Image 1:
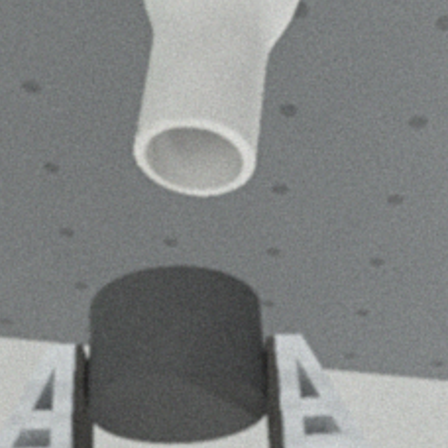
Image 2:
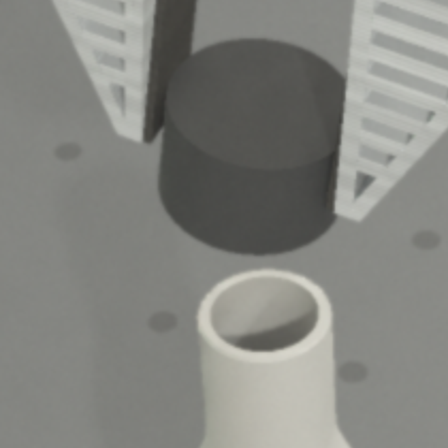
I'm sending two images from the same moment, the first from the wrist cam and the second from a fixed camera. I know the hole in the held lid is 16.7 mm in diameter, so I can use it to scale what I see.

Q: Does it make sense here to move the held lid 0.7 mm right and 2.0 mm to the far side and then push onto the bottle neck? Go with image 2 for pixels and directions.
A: No. Swing the held lid's rear end 8 degrees left and 4 degrees to the far side, pivoting on its leading end. Then make that move, and push it straight on.
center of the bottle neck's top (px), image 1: [194, 159]
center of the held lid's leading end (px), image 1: [175, 309]
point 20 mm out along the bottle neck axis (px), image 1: [174, 294]
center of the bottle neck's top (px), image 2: [264, 313]
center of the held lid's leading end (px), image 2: [250, 190]
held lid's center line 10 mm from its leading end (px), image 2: [258, 125]
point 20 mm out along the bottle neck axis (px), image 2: [256, 183]
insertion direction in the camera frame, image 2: [0.02, 0.76, 0.65]
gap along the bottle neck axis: 20.8 mm
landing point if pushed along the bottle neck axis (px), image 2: [258, 326]
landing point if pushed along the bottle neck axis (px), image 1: [195, 170]
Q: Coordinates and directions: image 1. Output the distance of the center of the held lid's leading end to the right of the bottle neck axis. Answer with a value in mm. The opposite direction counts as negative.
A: 0.4
